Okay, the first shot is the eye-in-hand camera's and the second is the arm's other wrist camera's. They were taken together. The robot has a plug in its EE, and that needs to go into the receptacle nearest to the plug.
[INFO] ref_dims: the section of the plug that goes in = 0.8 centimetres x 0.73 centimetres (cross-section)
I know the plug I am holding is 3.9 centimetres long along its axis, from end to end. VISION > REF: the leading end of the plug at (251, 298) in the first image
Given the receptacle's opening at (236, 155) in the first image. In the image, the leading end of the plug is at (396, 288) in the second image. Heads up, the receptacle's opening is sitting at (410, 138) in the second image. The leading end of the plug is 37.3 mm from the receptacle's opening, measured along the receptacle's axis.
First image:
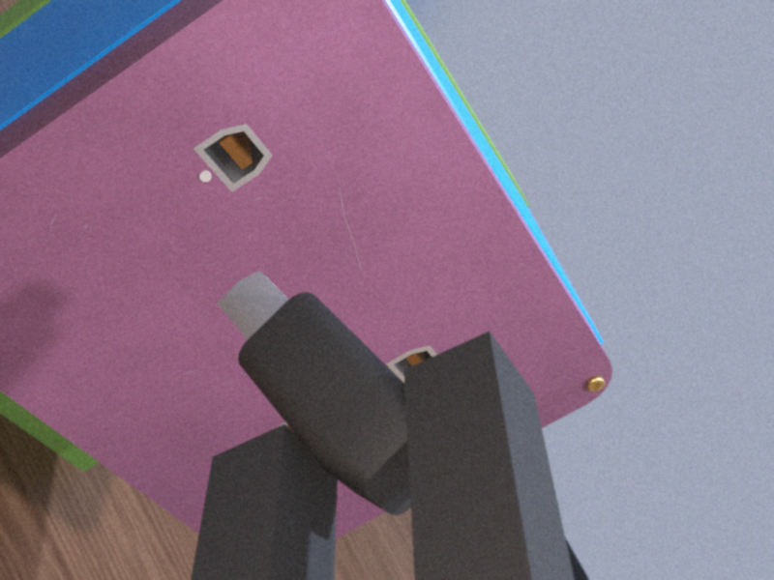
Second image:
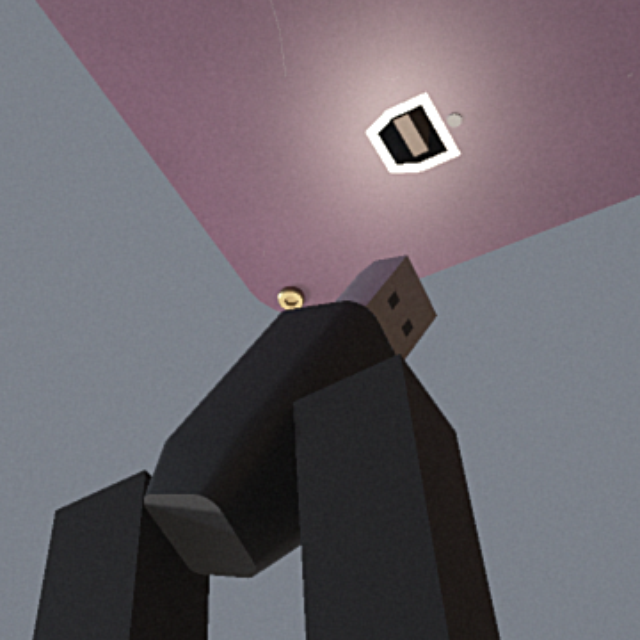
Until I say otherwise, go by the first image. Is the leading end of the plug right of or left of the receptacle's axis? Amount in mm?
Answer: right, 1 mm
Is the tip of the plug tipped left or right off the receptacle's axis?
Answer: left
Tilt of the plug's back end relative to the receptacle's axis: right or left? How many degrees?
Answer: right, 23.4°
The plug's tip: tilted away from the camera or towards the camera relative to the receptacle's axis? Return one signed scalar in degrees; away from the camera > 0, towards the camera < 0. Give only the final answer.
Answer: 2.9
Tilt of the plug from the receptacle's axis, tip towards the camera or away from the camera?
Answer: away
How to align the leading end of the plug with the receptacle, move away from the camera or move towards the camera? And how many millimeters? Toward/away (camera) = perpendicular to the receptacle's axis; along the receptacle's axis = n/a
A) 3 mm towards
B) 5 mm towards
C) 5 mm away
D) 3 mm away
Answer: A
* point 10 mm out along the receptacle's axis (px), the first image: (238, 184)
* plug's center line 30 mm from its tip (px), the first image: (365, 424)
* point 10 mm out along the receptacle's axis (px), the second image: (408, 176)
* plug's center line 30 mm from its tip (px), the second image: (254, 466)
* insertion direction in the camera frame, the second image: [0.14, -0.62, 0.77]
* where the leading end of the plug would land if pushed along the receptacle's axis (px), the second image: (408, 122)
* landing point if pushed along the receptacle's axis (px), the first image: (240, 168)
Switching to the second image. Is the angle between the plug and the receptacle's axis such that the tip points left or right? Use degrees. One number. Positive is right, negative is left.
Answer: 23.5
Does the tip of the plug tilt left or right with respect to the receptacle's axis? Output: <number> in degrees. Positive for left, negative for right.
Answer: -23.5
